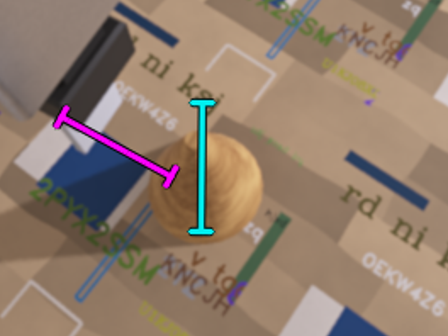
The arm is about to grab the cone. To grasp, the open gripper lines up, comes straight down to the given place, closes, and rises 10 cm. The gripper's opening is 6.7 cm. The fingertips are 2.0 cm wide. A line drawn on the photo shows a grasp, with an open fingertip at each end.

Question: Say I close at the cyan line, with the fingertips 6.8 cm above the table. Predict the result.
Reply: It's held firmly, and lifts cleanly.
